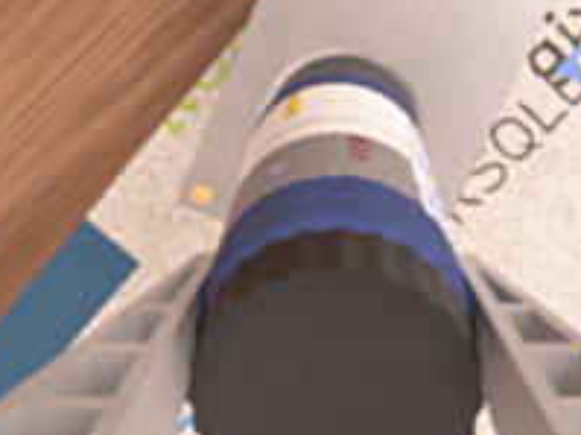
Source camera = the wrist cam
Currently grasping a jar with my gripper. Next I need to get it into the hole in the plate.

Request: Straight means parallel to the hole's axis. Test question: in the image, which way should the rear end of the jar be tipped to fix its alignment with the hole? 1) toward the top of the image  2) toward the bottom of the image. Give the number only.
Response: 1
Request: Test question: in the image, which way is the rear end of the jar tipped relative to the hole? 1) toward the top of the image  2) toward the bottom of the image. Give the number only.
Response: 2
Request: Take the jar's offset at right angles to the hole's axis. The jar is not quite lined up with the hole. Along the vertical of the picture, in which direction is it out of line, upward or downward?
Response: Downward
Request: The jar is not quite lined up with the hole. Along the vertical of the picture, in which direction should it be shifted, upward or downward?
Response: Upward
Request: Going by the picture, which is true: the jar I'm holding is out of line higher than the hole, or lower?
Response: lower
